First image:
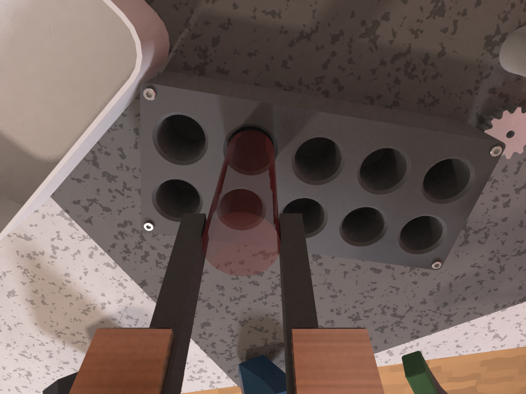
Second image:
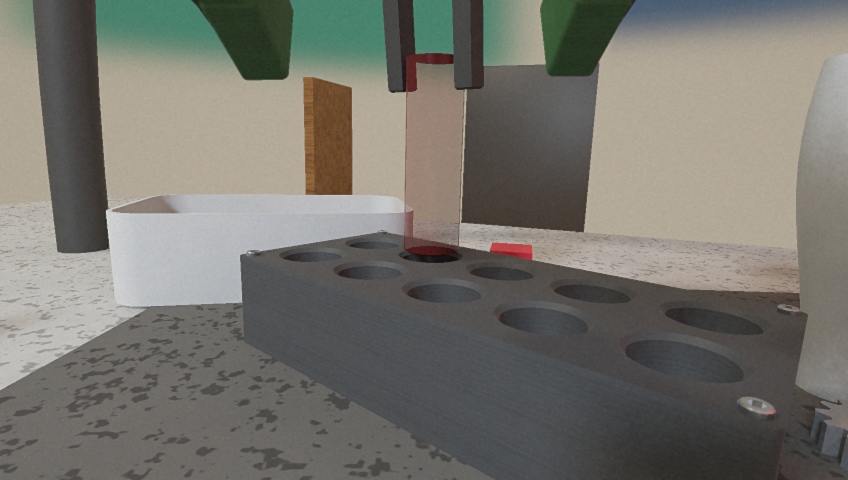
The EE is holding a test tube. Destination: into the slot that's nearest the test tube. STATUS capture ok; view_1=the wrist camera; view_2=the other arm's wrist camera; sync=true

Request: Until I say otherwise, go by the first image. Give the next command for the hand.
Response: It's lined up and straight, so guide it straight in.
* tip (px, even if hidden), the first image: x=250, y=152
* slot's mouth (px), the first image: x=250, y=150
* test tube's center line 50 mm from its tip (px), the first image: x=246, y=191
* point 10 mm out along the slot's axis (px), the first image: x=249, y=156
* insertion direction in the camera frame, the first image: [0.00, -0.48, 0.88]
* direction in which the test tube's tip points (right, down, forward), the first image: [0.01, -0.47, 0.88]
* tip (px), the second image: x=431, y=250
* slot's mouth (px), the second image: x=430, y=255
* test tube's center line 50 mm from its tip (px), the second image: x=433, y=149
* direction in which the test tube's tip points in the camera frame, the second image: [-0.02, 0.98, 0.19]
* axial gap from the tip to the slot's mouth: 2 mm
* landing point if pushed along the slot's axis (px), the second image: x=431, y=255
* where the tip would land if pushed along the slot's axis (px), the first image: x=250, y=150
